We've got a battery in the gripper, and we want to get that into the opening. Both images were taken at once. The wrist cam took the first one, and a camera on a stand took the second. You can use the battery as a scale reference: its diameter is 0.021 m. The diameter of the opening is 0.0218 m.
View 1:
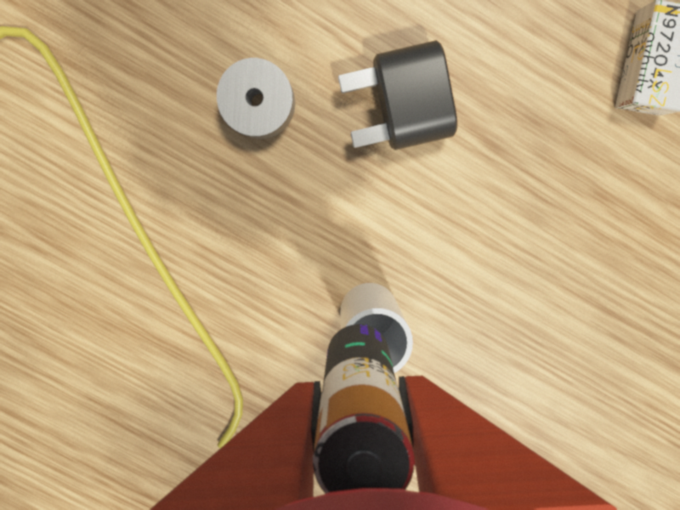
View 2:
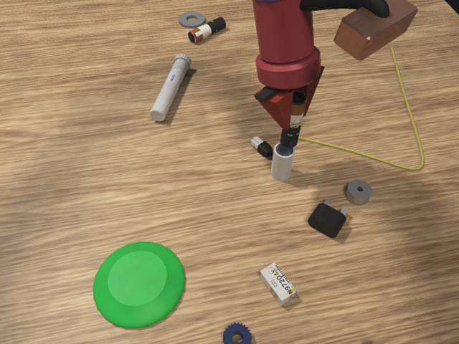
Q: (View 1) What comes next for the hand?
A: Move the battery 7 mm right. Then slide it straight in.
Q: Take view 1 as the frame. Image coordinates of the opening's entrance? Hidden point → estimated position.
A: (376, 343)
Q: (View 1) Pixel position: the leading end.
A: (358, 353)
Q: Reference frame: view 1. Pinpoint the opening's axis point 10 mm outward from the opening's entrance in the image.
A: (378, 352)
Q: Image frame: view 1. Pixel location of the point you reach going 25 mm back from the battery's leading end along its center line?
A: (359, 381)
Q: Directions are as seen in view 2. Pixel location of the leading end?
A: (288, 141)
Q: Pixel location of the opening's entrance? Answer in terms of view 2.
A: (284, 149)
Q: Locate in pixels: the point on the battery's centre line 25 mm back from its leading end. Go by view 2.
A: (291, 127)
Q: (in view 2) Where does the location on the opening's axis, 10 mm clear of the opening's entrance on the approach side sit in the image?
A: (285, 144)
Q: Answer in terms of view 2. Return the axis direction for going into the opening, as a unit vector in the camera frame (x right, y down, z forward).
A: [-0.01, 0.62, 0.79]
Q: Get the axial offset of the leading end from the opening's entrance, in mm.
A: 9
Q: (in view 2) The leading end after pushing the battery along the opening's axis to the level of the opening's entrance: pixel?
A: (287, 146)
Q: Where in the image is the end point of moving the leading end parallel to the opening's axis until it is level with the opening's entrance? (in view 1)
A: (357, 345)
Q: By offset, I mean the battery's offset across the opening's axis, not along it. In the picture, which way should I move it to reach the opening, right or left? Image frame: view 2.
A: left
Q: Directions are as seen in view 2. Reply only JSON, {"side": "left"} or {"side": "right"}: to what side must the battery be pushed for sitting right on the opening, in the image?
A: {"side": "left"}
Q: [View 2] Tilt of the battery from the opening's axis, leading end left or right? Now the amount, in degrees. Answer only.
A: 0.6° left
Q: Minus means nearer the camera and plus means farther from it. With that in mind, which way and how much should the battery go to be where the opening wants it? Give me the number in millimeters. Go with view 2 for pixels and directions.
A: -6 mm
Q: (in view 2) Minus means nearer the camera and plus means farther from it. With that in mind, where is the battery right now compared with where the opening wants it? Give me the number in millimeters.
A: +6 mm
